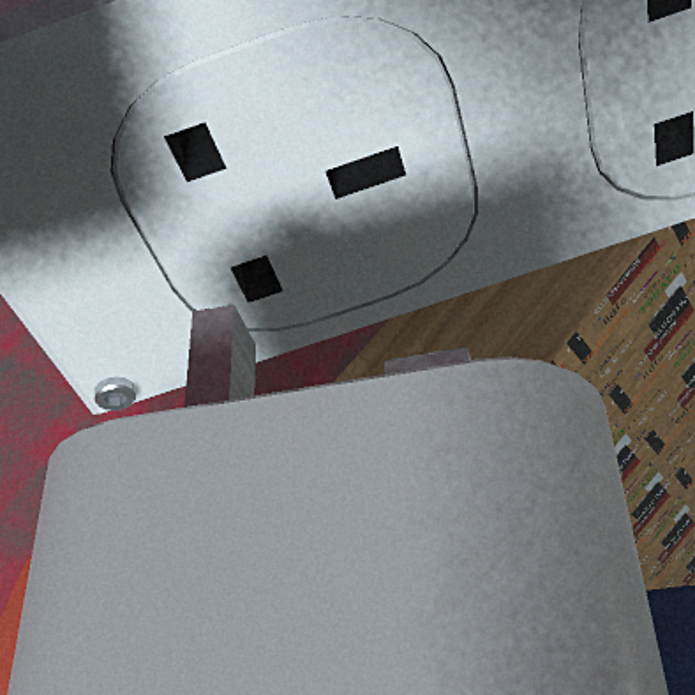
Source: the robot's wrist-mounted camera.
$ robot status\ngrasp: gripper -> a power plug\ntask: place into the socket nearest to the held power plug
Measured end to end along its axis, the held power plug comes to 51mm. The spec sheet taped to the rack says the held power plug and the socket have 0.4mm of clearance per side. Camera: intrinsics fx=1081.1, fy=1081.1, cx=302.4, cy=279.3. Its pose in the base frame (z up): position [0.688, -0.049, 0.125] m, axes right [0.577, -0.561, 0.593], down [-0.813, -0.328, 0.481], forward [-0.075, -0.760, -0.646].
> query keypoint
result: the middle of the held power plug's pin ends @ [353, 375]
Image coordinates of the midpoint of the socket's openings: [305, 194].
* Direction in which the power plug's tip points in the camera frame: [0.00, -0.76, 0.65]
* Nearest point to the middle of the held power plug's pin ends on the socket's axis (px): [356, 381]
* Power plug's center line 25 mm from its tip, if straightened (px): [417, 608]
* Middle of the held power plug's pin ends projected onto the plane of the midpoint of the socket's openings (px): [302, 187]

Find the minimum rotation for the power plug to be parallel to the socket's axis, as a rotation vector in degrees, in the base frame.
[4, 10, 0]

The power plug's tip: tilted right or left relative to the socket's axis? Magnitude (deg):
Right, 11°

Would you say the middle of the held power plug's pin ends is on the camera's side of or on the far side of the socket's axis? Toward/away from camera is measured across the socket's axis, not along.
Camera's side

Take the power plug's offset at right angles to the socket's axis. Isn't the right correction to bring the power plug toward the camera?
No

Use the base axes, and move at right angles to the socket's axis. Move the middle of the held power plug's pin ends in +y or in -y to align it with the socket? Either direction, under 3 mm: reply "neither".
neither

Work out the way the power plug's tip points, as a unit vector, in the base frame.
[0.57, -0.25, -0.79]

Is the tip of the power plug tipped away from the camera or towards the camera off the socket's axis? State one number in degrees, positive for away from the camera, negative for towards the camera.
-1

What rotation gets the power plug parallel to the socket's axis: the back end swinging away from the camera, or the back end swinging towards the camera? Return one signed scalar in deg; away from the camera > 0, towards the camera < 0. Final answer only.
-1
